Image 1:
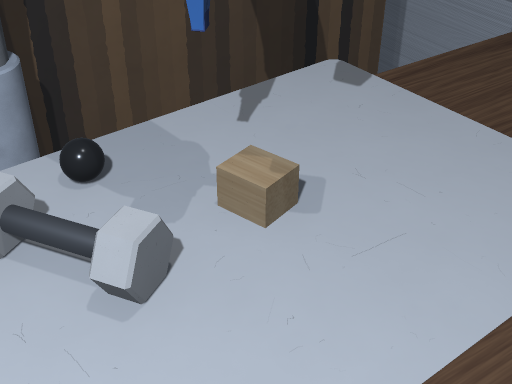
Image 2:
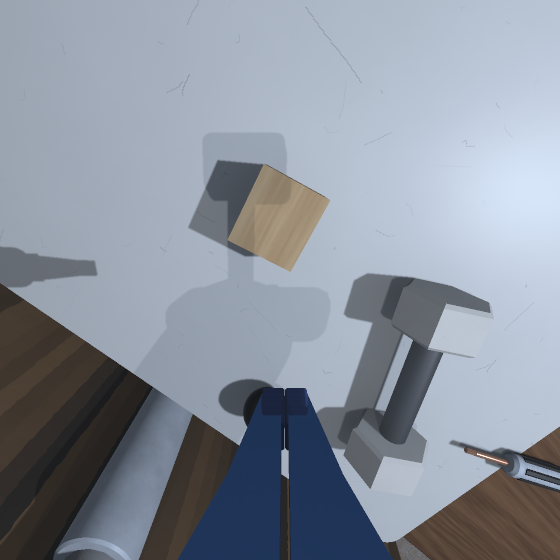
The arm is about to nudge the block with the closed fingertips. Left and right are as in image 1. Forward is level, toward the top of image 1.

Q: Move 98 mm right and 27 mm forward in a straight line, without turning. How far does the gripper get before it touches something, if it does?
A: All the way
